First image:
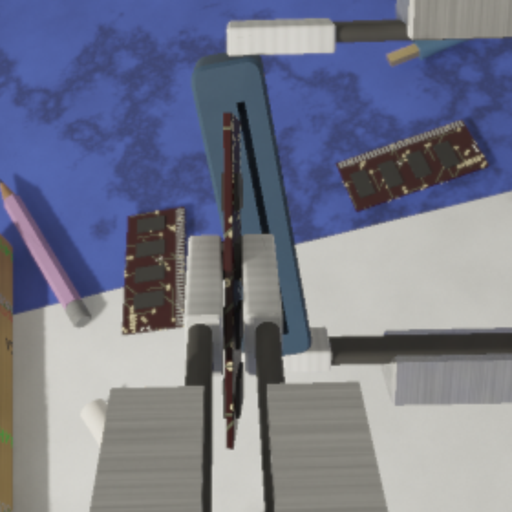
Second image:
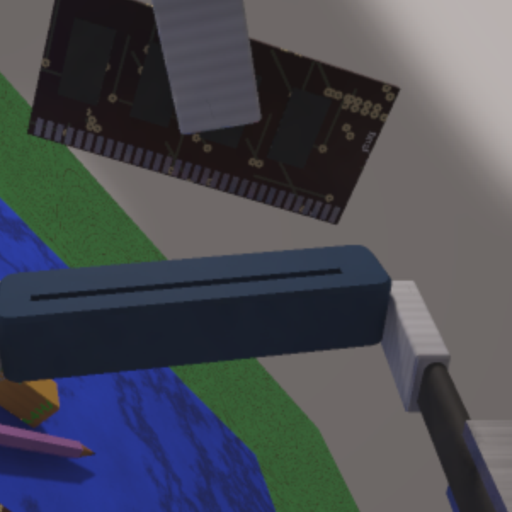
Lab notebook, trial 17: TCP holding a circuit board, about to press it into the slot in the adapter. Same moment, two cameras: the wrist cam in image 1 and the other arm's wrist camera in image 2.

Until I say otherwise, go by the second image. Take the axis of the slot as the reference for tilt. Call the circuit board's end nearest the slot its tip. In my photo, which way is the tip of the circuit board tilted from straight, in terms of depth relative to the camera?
Toward the camera

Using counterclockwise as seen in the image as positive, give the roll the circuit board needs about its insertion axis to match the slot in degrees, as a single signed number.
10

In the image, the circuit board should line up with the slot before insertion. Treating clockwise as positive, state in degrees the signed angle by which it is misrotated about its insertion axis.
+10°

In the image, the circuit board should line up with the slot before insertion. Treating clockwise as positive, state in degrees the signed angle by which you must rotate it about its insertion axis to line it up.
-10°

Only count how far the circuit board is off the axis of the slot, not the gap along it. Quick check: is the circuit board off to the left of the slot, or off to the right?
It's off to the left.

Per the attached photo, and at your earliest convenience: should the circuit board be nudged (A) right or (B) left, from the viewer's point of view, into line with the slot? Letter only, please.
A

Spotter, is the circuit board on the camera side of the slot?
No

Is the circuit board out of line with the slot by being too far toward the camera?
No

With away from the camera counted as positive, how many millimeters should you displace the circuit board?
-6.7 mm

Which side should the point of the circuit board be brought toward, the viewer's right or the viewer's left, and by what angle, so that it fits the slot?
The viewer's right, 18°

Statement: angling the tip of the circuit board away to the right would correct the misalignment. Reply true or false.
true
